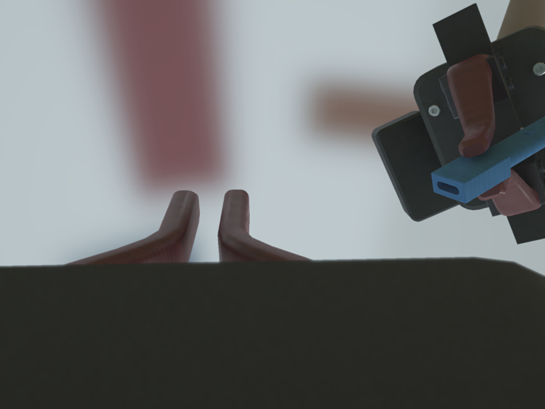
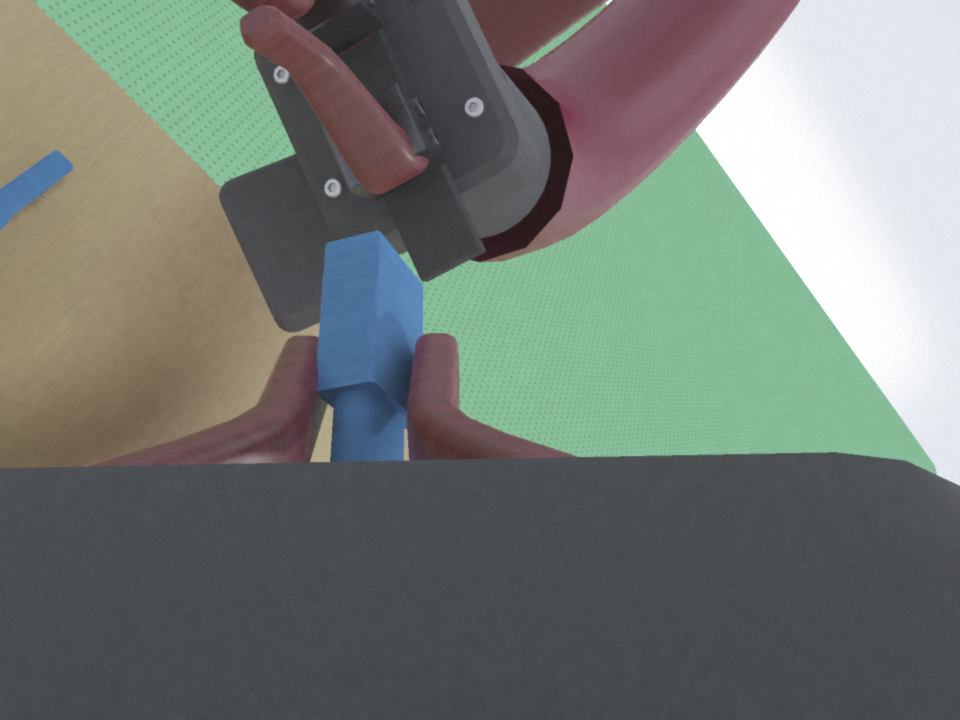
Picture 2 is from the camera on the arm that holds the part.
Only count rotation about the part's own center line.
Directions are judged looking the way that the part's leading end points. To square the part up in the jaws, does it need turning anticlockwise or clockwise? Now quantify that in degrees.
20.1° clockwise

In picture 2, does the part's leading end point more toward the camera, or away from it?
away

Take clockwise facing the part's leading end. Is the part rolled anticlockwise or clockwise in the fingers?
clockwise

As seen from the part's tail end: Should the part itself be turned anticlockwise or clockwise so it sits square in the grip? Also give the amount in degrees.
20.1° clockwise
